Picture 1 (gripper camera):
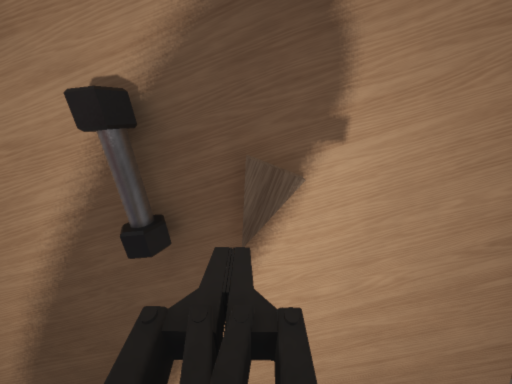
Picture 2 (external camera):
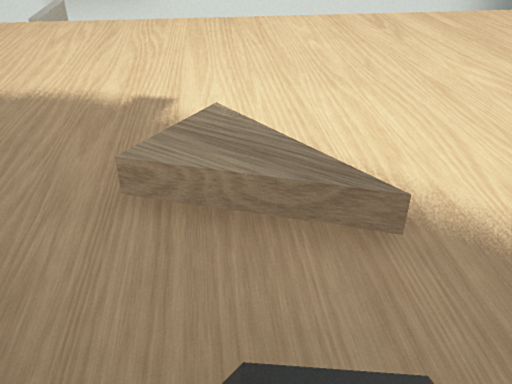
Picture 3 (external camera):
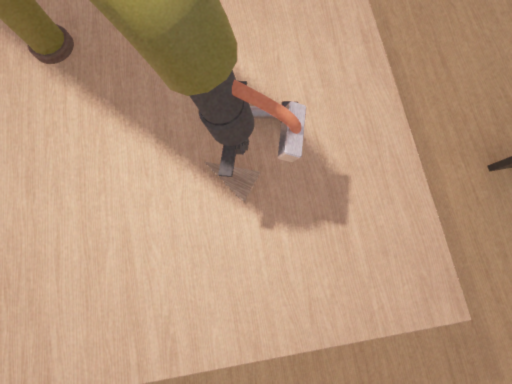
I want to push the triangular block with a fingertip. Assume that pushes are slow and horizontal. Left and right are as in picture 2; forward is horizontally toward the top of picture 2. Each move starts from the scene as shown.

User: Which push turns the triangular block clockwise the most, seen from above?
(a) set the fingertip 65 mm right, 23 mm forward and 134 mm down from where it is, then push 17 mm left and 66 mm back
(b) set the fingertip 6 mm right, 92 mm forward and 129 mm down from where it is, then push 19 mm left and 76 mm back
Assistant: (a)

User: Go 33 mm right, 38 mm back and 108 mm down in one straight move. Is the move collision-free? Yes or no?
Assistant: Yes

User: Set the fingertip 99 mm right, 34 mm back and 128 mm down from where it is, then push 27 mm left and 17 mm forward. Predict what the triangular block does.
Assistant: It slides along with almost no turn.

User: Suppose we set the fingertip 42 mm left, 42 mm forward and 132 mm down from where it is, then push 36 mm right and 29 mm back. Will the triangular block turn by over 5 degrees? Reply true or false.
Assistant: true

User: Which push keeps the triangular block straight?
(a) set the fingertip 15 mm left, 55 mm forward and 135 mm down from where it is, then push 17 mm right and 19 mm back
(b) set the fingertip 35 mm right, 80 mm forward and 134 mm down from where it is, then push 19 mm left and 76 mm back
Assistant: (a)

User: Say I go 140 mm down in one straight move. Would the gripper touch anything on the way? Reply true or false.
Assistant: true

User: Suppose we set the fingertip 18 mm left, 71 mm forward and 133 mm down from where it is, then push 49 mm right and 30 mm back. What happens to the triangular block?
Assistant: It slides, and turns clockwise by about 35° (seen from above).

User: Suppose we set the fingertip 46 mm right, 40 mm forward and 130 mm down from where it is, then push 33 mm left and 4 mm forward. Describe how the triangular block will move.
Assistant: It slides, and turns counterclockwise by about 20° (seen from above).

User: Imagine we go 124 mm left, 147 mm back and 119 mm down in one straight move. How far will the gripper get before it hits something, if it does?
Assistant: About 183 mm

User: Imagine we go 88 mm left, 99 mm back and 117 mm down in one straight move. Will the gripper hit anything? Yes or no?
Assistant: Yes
